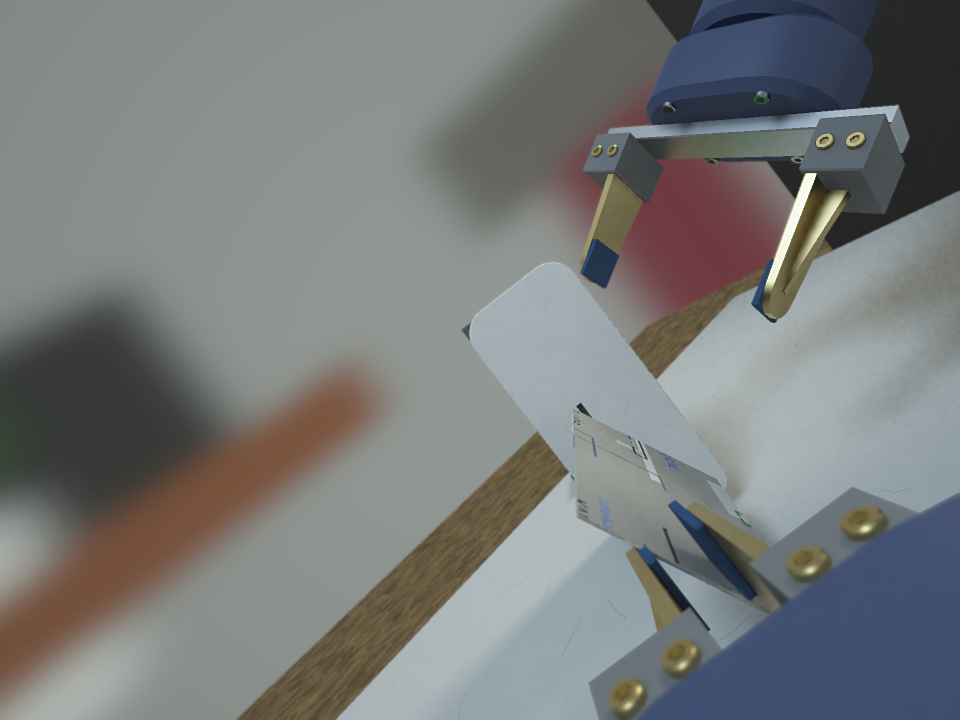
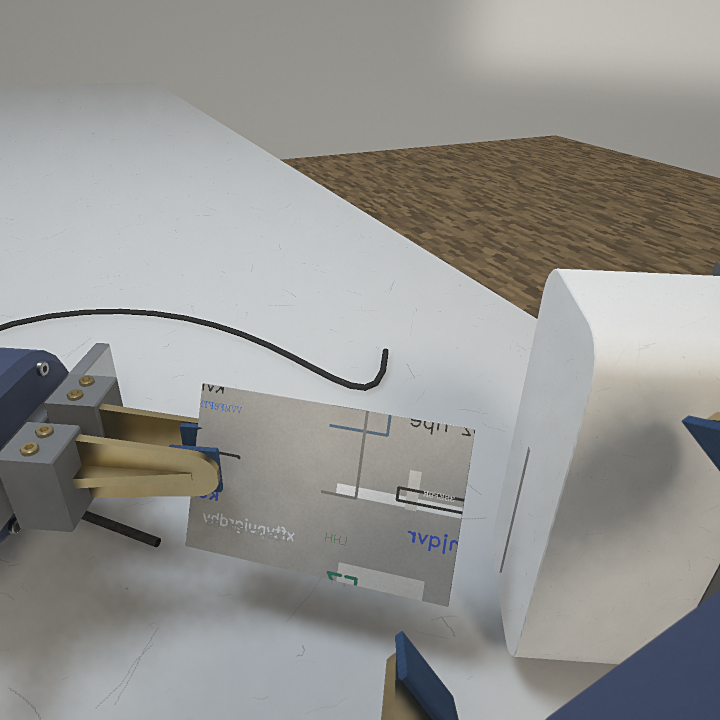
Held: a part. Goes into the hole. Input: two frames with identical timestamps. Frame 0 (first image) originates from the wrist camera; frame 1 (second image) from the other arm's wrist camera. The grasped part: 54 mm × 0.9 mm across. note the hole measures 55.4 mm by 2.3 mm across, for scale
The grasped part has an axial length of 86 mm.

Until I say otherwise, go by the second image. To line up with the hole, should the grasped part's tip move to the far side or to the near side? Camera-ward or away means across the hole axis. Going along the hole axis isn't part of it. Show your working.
The second image: tip at (461, 519), hole at (513, 517)
The first image: tip at (643, 444), hole at (622, 462)
Let g be the gap along the axis, d the offset away from the second image's camera, and s the offset downward in the second image
s ≈ 1.5 mm
In the second image it looks 14.6 mm out along the axis: 0.97 g + 0.22 d = 14.6
In the first image it looks -9.3 mm across the axis (down is positive): 0.81 d - 0.58 s = -9.3
Solving: g = 17.4 mm, d = -10.4 mm
=> Far side
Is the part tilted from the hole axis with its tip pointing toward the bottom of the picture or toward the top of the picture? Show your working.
Tip at (461, 519)
50 mm back along its center line: (299, 486)
If it were straight, that would be at (292, 508)
The difference has a component of 22.4 px toward the top of the picture
At about 3.4 px/mm, that's 22.4 / 3.4 = 6.6 mm
Its tail end leans asin(6.6 / 50) = 8° that way, so its tip points toward the bottom of the picture
=> Down
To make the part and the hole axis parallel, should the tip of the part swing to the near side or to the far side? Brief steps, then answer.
If it were straight, the part would be seen about 82° from end-on
It's seen about 89° from end-on
Its tail end leans 89 - 82 = 7° to the far side, so its tip points to the near side
=> Far side
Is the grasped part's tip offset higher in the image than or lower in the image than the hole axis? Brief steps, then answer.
Tip at (461, 519), hole at (513, 517)
Gap along the axis ≈ 17.4 mm
Pushed straight in, it lands at (521, 522)
Its miss has a component of 5.3 px toward the bottom of the picture
Scale that way ≈ 3.45 px/mm
Offset = 5.3 / 3.45 = 1.5 mm
=> Lower
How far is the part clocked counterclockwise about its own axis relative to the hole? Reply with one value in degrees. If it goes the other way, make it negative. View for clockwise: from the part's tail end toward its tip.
27
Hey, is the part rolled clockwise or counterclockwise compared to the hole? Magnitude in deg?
Counterclockwise, 27°
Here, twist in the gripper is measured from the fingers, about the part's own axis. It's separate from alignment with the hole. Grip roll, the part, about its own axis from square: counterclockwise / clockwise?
Counterclockwise
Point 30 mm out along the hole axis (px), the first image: (646, 482)
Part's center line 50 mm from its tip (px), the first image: (670, 503)
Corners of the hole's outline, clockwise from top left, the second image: (528, 445), (530, 451), (500, 578), (499, 572)
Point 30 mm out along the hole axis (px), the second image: (416, 510)
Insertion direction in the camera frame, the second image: [1.00, 0.05, -0.04]
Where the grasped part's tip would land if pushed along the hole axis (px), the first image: (629, 435)
